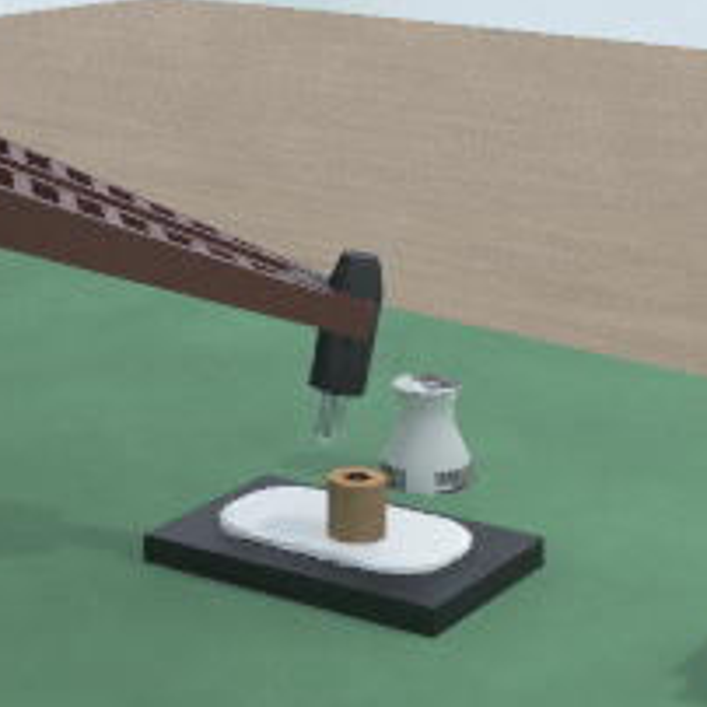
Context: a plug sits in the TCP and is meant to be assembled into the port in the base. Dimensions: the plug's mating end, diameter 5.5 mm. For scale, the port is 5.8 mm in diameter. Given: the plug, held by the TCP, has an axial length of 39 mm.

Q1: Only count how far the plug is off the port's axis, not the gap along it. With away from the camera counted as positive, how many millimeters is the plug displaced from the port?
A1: 4.5 mm
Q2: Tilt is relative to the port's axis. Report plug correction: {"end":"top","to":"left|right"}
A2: {"end":"top","to":"left"}
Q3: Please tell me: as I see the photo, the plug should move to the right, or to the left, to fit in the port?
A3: To the right
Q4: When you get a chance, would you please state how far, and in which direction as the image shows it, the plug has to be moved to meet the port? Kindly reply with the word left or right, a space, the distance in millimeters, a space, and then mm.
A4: right 6.1 mm
